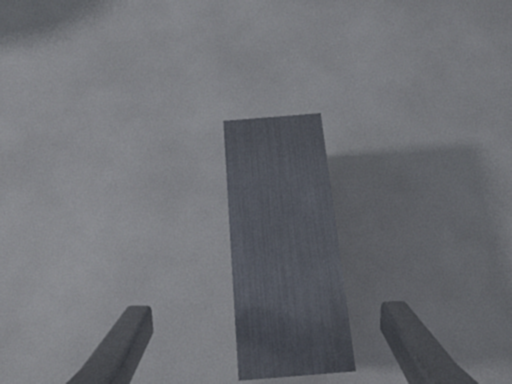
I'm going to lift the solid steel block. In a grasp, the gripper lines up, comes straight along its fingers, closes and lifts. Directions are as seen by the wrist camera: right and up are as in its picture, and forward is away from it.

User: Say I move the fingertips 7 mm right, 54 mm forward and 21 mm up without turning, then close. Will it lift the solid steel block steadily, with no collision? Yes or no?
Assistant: Yes
